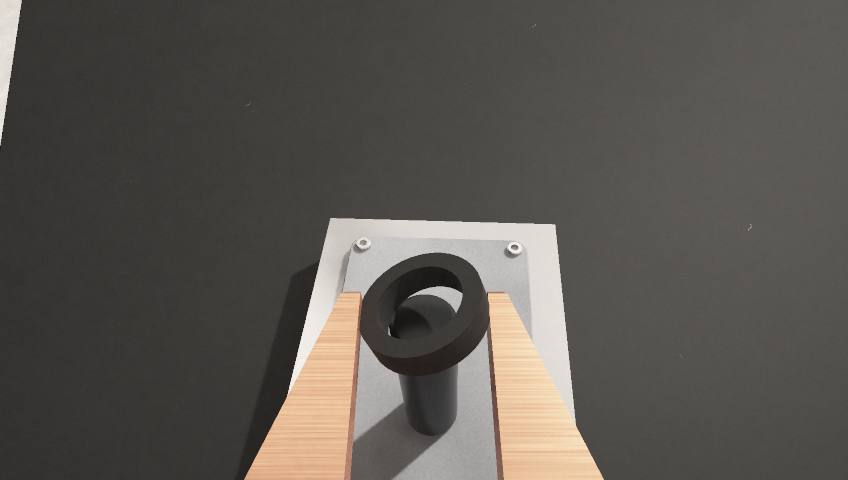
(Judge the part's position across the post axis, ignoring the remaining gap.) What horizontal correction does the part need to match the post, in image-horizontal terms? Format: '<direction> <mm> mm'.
left 1.4 mm
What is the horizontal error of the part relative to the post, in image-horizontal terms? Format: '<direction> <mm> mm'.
right 1.4 mm
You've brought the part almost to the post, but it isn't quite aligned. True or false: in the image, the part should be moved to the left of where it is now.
True
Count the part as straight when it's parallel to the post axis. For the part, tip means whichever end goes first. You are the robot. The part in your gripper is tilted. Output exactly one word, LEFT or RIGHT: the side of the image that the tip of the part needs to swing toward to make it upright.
LEFT
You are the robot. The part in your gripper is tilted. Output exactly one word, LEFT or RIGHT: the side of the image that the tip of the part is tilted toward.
RIGHT
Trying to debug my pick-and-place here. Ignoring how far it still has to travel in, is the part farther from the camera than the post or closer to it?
Closer
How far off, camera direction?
5.0 mm too close to the camera.
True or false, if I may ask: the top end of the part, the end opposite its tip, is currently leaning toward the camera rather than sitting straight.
False
